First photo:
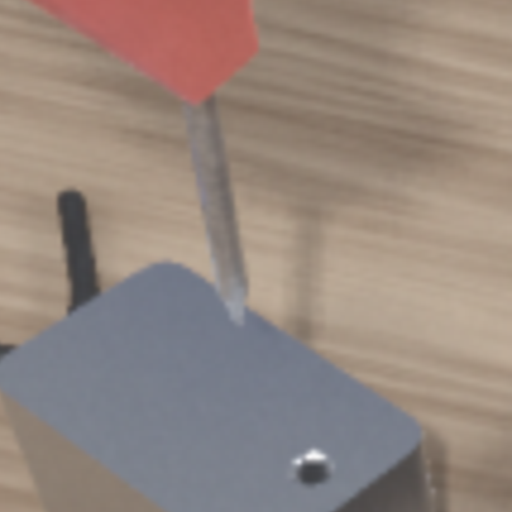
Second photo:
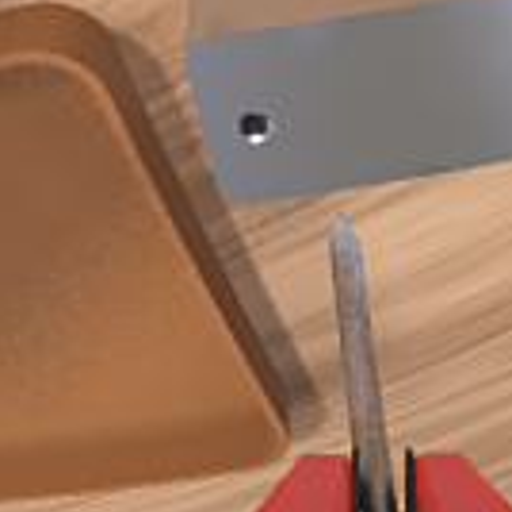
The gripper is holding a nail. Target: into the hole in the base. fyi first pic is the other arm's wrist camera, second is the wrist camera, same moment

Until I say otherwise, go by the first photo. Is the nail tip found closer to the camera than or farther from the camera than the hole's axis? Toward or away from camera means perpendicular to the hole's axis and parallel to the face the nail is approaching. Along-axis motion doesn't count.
farther

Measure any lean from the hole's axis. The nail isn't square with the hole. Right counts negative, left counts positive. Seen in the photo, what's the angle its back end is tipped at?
-3°
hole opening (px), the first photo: (311, 469)
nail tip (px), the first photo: (239, 322)
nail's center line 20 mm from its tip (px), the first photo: (219, 209)
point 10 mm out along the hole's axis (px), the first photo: (300, 421)
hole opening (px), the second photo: (254, 127)
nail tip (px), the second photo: (340, 212)
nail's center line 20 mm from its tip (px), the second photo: (353, 319)
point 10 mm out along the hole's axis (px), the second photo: (255, 168)
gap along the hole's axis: 20.5 mm
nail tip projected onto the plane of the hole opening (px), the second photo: (329, 124)
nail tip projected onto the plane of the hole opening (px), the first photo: (265, 423)
